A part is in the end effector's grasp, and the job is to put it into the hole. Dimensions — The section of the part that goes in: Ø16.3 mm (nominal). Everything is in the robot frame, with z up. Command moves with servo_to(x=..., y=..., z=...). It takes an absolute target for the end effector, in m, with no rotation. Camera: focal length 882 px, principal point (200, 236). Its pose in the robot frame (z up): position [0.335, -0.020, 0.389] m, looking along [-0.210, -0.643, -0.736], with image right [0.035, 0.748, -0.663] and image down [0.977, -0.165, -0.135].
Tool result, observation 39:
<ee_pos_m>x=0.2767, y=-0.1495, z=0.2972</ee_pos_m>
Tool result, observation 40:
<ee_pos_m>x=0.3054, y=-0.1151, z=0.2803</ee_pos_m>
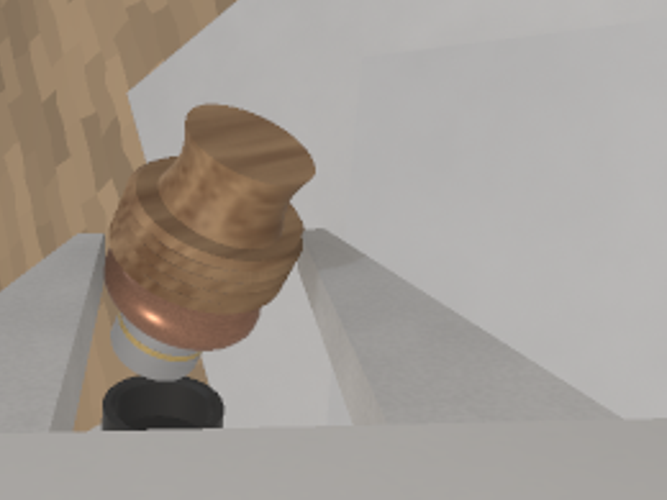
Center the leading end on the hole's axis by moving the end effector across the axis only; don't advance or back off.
servo_to(x=0.3059, y=-0.1130, z=0.2789)
